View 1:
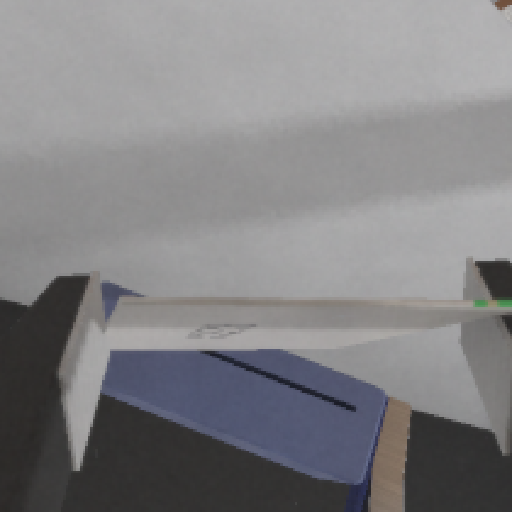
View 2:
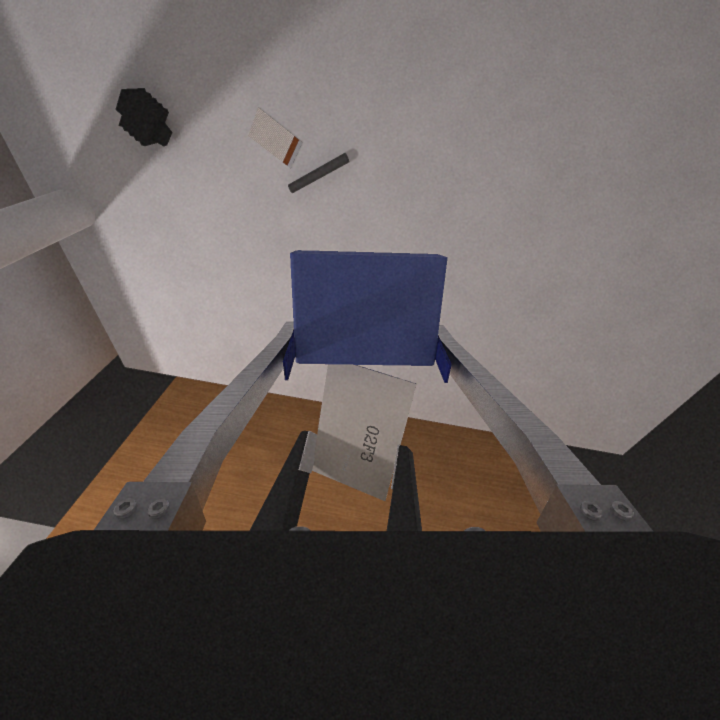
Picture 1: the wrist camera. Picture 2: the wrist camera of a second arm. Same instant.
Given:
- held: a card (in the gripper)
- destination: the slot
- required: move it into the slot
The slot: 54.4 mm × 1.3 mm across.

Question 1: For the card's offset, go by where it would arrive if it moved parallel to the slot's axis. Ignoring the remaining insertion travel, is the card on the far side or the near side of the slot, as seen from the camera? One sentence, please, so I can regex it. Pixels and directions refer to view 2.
It is on the far side.
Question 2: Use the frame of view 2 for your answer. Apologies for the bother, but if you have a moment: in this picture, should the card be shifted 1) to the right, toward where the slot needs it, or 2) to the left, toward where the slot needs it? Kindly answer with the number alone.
2
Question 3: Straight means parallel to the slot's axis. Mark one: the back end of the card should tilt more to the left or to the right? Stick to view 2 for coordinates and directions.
right
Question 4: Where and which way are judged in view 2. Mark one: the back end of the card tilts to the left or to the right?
left
